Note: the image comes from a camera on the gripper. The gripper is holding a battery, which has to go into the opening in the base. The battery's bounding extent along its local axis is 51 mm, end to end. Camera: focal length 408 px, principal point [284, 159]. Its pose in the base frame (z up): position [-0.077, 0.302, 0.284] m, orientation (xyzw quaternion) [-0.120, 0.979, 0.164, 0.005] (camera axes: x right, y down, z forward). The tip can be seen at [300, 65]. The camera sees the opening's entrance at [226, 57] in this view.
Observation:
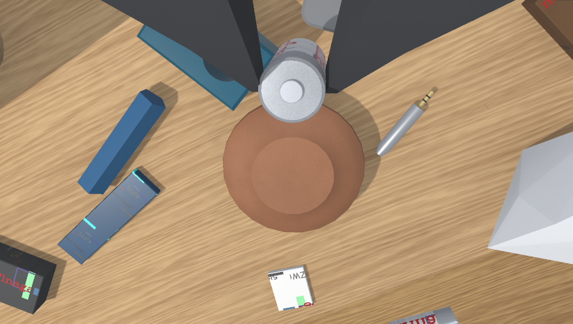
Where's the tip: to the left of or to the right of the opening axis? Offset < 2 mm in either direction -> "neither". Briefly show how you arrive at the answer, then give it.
Tip at [300, 65], opening at [226, 57]
Gap along the axis ≈ 28.8 mm
Pushed straight in, it lands at [300, 59]
Its miss has a component of 74.6 px right
Scale that way ≈ 1.77 px/mm
Offset = 74.6 / 1.77 = 42.1 mm
Final answer: Right

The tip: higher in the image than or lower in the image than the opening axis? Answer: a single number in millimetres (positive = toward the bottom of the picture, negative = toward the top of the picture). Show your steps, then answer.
Tip at [300, 65], opening at [226, 57]
Gap along the axis ≈ 28.8 mm
Pushed straight in, it lands at [300, 59]
Its miss has a component of 1.7 px toward the bottom of the picture
Scale that way ≈ 1.82 px/mm
Offset = 1.7 / 1.82 = 0.9 mm
Final answer: 0.9

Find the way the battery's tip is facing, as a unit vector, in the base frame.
[-0.03, -0.11, -0.99]

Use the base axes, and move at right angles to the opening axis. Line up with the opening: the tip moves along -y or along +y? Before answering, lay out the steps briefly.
Move right ≈ -42.1 mm, along [-0.97, -0.23, 0.00]
Move toward the bottom of the picture ≈ -1.0 mm, along [-0.23, 0.97, 0.00]
y: -42.1 × -0.23 + -1.0 × 0.97 = 8.7 mm
Final answer: +y

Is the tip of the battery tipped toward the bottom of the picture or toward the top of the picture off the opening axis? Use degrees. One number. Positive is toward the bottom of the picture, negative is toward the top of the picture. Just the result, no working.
-6

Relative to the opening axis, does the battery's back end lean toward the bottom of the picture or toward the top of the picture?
Down

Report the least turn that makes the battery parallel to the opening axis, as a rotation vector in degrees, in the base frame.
[6, -2, 0]

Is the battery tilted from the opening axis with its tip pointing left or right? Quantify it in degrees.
Right, 3 degrees

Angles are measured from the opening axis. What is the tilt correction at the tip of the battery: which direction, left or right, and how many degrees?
Left, 3°
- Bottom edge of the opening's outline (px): [227, 81]
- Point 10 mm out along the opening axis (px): [222, 59]
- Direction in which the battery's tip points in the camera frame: [0.10, -0.41, 0.91]
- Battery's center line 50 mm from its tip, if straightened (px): [298, 78]
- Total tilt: 6 degrees
